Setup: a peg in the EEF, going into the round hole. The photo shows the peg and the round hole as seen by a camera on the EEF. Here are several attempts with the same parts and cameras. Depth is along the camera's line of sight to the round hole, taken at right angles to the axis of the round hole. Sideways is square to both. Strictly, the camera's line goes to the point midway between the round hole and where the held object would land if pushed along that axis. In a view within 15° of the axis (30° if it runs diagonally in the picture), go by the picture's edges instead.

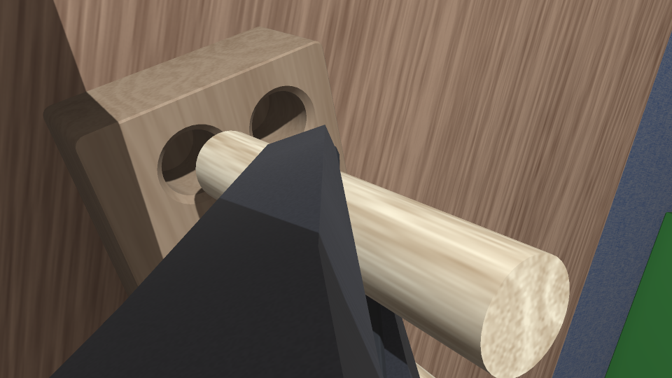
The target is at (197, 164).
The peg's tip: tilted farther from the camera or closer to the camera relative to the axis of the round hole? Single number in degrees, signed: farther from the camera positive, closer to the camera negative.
+5
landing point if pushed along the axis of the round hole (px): (212, 154)
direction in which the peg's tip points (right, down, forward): [-0.57, -0.25, 0.78]

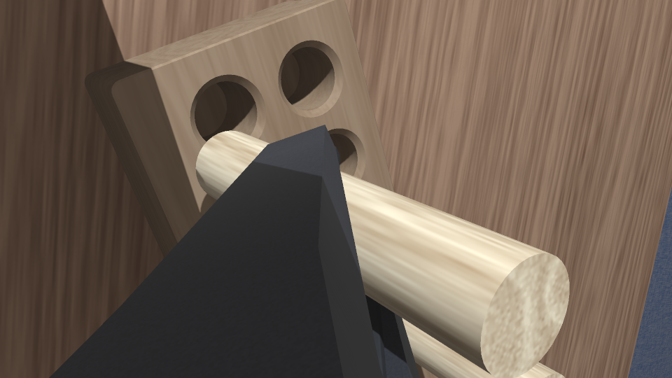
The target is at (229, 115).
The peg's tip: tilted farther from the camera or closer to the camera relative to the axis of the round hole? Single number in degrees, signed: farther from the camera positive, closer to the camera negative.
-2
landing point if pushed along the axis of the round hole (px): (211, 157)
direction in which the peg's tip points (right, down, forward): [-0.57, -0.25, 0.78]

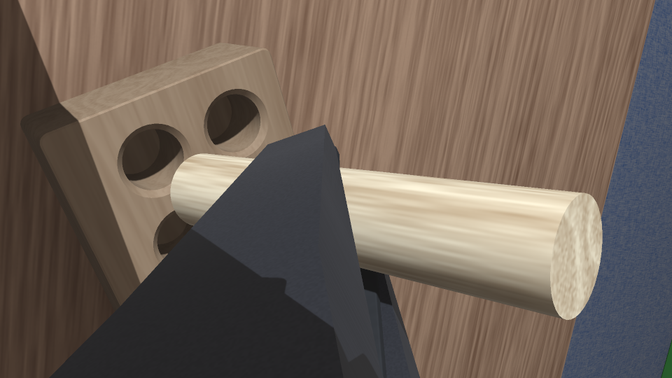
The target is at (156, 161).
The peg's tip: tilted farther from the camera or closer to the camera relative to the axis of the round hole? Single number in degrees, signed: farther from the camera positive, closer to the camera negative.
-5
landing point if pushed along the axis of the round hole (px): (156, 161)
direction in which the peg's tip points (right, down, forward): [-0.72, -0.10, 0.68]

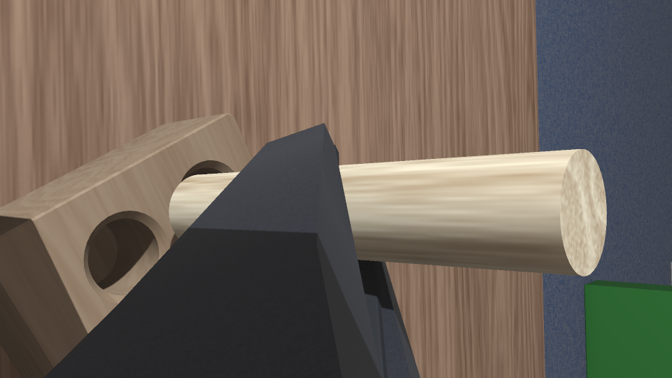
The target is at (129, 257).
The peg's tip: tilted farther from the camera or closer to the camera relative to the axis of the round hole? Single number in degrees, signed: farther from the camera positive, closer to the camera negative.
0
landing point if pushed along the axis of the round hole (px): (179, 211)
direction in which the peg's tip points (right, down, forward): [-0.74, 0.02, 0.67]

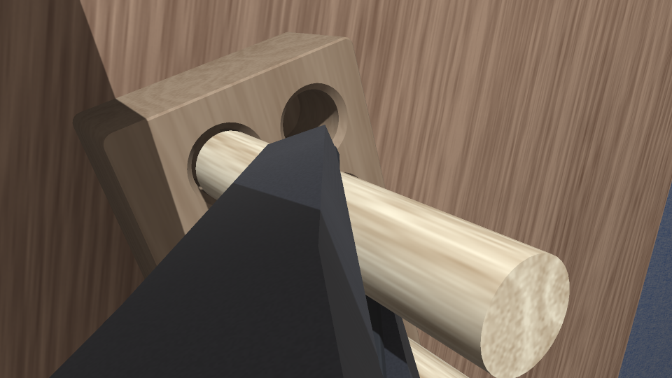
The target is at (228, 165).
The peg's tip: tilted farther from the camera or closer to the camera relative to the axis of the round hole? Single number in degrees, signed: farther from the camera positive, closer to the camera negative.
0
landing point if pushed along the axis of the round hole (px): (228, 165)
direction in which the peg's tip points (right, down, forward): [-0.57, -0.25, 0.78]

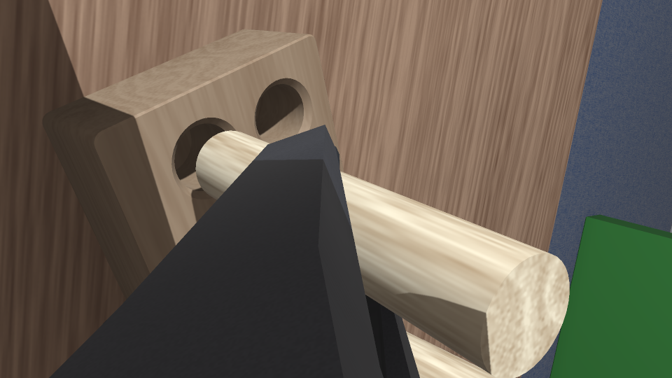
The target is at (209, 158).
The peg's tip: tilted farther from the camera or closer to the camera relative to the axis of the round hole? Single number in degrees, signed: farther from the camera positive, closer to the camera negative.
+10
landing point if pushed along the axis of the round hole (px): (209, 158)
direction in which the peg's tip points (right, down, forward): [-0.57, -0.25, 0.78]

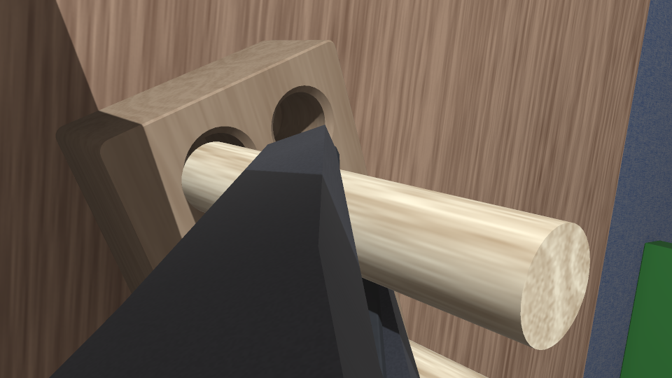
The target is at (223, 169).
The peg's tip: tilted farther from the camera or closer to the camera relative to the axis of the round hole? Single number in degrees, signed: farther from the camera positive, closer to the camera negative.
0
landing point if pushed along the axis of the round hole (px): (214, 177)
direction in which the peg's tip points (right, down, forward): [-0.66, -0.18, 0.73]

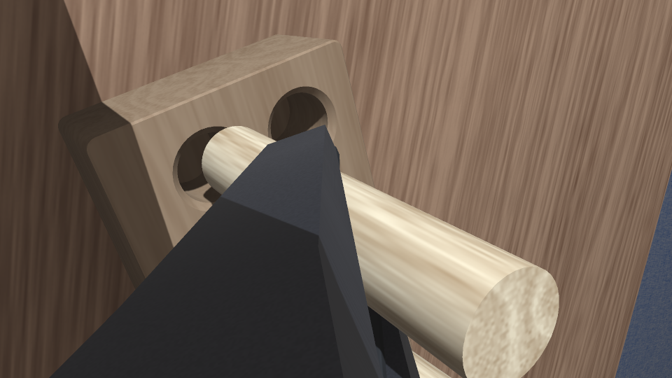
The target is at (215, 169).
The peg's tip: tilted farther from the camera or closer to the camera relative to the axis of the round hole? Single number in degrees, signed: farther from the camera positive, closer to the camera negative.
+1
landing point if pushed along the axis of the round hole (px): (234, 160)
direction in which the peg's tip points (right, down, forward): [-0.53, -0.28, 0.80]
